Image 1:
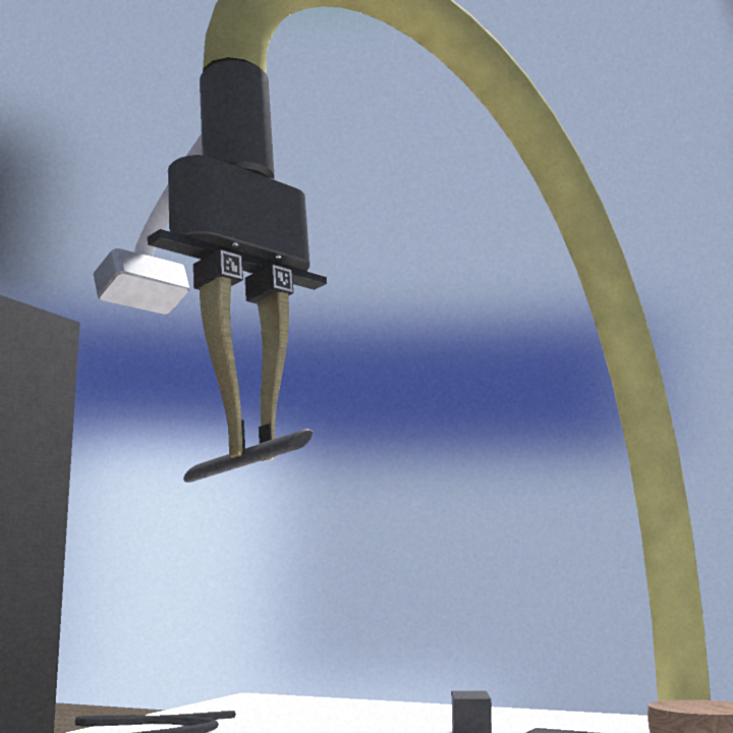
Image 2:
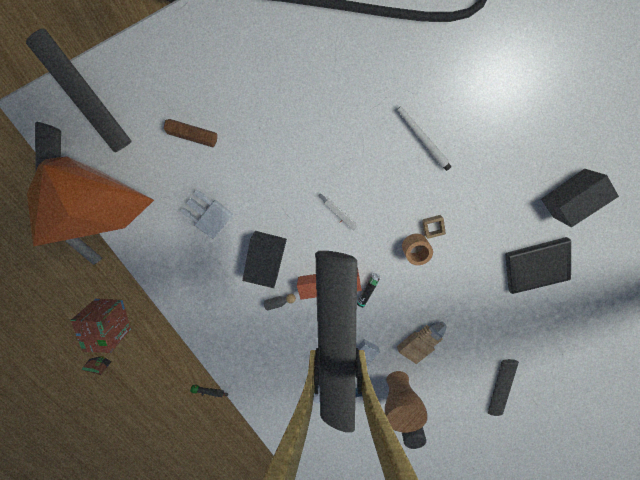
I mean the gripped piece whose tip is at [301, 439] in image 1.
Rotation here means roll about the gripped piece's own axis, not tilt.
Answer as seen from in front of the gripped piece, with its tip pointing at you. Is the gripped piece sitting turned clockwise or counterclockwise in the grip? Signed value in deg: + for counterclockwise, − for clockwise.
+31
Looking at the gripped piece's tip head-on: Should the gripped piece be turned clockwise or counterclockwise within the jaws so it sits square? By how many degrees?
31 deg clockwise
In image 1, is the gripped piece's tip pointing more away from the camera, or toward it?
toward
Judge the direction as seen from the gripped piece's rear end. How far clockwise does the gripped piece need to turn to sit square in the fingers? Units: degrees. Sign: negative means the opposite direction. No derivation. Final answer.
-31
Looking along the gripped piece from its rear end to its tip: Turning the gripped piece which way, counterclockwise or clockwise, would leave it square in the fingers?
counterclockwise
